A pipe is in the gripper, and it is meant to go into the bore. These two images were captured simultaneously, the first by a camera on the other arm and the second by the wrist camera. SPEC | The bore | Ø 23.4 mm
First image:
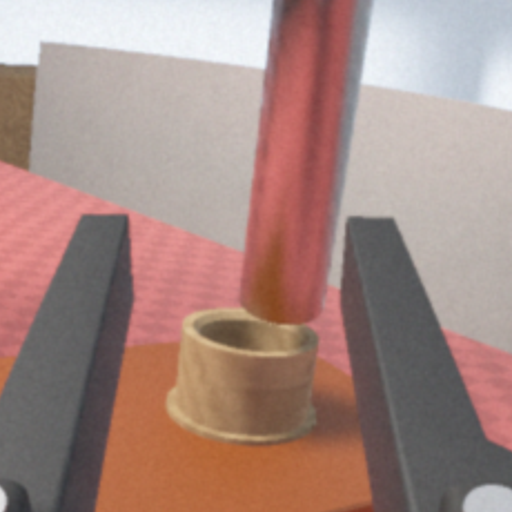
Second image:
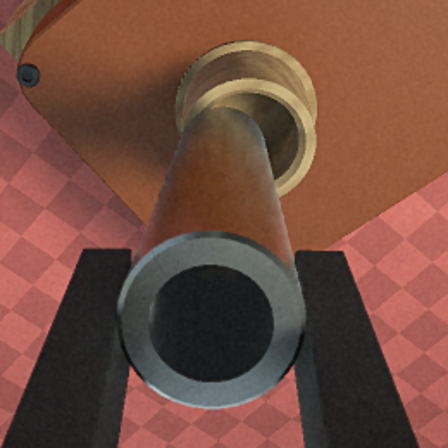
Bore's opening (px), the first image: (251, 330)
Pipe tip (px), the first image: (281, 300)
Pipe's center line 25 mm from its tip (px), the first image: (296, 197)
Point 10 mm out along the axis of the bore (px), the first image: (256, 287)
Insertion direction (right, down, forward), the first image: [-0.11, 0.96, 0.26]
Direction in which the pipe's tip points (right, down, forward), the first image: [-0.10, 0.85, 0.51]
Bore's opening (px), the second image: (248, 144)
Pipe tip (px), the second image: (222, 150)
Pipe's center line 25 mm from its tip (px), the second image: (220, 172)
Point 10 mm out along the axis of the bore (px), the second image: (249, 164)
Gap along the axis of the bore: 8.6 mm
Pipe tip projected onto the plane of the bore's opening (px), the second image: (222, 134)
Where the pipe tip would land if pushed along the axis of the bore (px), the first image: (276, 338)
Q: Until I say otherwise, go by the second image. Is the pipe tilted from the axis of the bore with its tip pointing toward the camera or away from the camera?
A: Away
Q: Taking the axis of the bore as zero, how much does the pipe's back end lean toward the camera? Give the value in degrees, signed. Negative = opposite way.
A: +16
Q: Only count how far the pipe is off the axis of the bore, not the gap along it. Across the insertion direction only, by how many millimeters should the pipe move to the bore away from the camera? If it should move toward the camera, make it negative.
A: +2.8 mm
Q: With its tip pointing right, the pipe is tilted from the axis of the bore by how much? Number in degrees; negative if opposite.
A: 0
